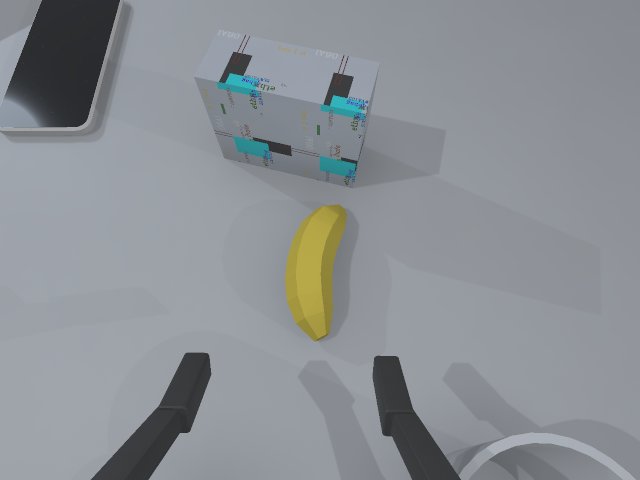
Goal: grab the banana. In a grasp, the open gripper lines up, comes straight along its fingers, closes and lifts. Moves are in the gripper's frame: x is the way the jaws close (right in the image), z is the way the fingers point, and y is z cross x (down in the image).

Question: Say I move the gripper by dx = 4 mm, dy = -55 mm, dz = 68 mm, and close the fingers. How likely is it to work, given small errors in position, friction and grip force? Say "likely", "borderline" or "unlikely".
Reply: unlikely

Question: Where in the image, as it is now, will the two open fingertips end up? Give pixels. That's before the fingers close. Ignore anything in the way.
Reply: [242, 194] and [371, 197]

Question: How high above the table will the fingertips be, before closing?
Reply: 55 mm

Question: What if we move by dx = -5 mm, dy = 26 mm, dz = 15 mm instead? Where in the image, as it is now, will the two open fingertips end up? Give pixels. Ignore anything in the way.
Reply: [213, 385] and [354, 387]

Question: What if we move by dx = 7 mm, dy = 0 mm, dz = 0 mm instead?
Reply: [227, 364] and [389, 367]
